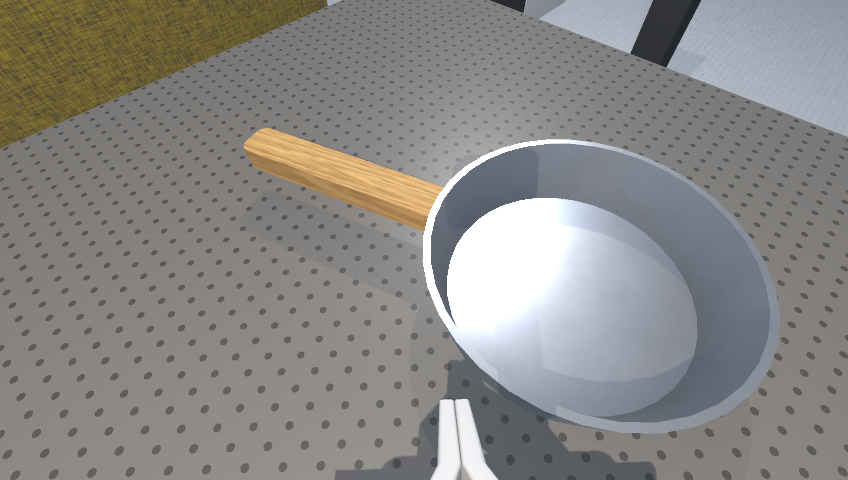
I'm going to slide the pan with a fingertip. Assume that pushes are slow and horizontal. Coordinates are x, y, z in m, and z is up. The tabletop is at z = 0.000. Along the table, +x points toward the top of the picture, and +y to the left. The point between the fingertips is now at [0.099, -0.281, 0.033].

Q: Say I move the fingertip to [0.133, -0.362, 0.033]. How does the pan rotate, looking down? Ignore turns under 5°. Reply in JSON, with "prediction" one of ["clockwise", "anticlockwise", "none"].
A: {"prediction": "anticlockwise"}
